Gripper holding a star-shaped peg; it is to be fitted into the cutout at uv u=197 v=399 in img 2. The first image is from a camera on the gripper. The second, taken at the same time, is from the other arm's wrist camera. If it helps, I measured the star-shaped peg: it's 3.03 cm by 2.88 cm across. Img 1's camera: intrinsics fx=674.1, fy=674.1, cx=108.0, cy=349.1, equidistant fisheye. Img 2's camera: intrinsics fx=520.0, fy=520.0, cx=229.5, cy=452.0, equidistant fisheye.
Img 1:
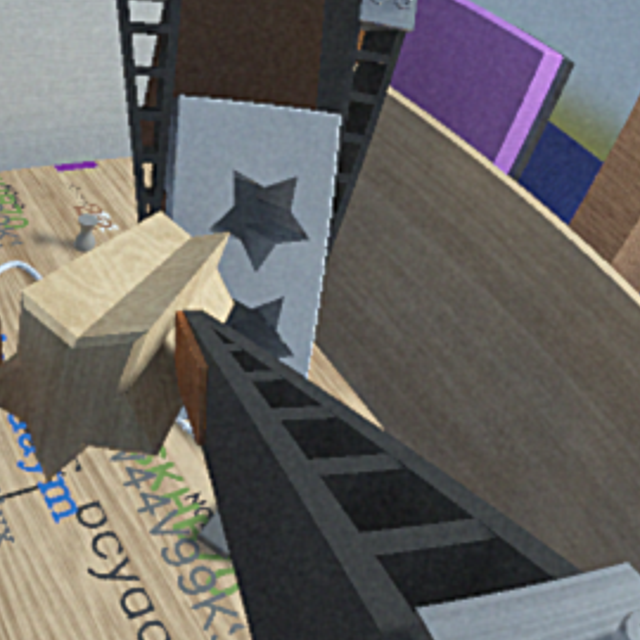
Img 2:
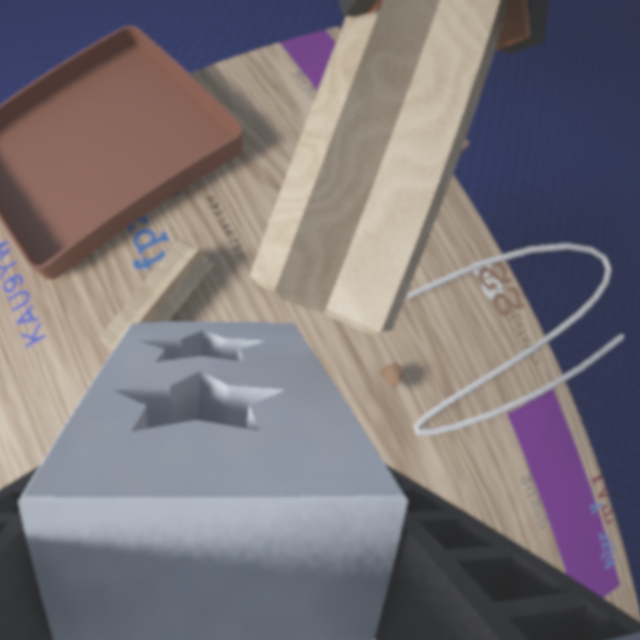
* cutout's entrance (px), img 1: (261, 217)
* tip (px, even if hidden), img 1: (183, 267)
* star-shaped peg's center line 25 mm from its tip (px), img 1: (162, 289)
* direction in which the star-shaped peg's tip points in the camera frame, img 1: [0.29, -0.32, 0.90]
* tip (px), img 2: (321, 309)
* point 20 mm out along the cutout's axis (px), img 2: (196, 281)
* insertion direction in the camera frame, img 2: [-0.01, 0.89, 0.45]
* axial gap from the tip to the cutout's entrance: 13.2 mm
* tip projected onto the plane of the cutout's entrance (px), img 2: (317, 375)
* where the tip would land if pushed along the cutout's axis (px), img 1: (177, 258)
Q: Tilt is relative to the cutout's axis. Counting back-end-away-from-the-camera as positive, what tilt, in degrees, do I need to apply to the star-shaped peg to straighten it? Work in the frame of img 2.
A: -4 degrees
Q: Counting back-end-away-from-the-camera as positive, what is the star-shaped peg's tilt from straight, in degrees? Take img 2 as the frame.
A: 4 degrees
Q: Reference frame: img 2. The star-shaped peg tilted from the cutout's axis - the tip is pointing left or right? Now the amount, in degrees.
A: left, 18°
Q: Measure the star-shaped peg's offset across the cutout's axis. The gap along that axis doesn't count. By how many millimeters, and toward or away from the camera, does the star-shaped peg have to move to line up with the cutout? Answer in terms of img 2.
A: 15.7 mm toward the camera.
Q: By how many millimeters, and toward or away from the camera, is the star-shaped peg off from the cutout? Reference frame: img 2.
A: 15.7 mm away from the camera.
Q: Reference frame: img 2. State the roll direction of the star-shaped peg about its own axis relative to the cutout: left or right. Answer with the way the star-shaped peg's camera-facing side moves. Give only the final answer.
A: left
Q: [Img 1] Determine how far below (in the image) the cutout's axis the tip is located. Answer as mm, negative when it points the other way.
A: 12.0
